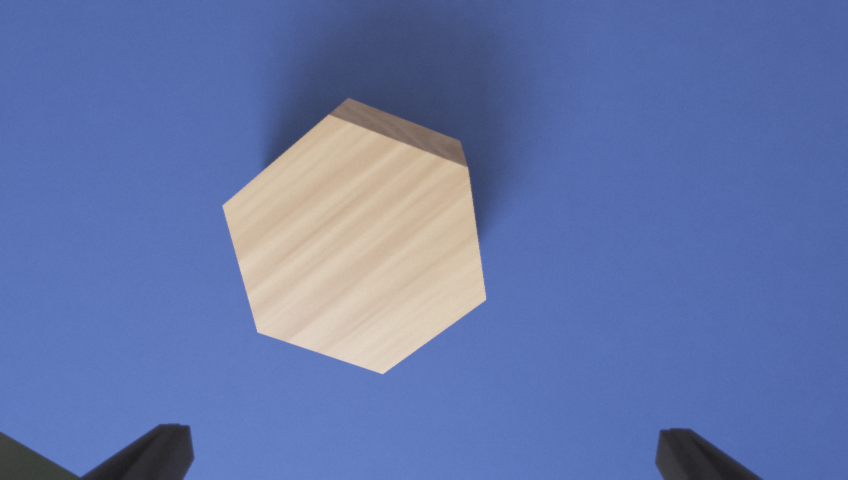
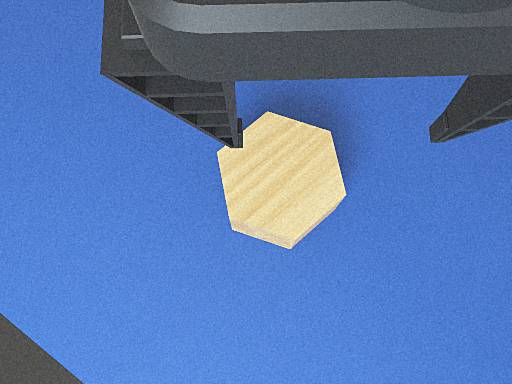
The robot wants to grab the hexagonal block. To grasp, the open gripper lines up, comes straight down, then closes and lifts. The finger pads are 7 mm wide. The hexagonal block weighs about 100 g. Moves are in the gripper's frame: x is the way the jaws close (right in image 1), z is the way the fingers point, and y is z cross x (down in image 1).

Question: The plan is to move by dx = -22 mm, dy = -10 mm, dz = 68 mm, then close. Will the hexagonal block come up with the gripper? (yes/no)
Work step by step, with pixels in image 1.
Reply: Open fingertips: [199, 251] and [492, 253]
Their height above the table: 49 mm
Way in: clear.
Between the pads: nothing. They close 7 mm short of it.
Answer: no

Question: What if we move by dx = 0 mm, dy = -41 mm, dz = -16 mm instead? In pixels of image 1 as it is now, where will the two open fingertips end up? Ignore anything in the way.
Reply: [106, 249] and [746, 254]
